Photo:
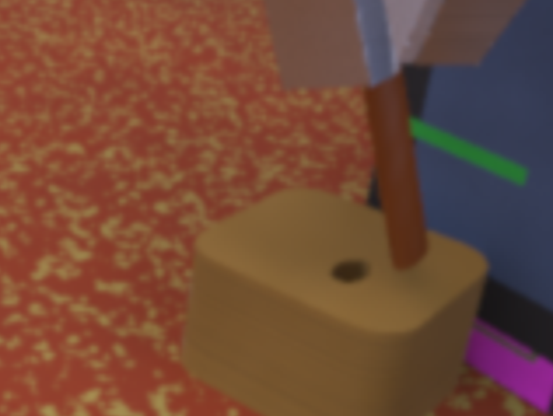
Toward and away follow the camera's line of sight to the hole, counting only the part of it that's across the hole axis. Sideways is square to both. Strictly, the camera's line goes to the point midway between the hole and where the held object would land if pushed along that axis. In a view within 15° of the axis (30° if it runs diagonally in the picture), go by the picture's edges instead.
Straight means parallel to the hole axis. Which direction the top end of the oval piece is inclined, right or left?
It is inclined to the left.

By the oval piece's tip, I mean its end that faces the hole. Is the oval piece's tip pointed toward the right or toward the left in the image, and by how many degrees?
Toward the right, 17°

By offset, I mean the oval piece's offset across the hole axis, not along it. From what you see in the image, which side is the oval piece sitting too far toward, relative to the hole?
The right

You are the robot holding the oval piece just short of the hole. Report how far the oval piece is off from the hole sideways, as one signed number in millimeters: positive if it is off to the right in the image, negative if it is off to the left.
+8.6 mm

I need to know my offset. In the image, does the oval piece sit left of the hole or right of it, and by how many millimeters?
Right of it, 8.6 mm

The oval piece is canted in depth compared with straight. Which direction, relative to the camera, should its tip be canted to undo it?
Toward the camera

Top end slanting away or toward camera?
toward
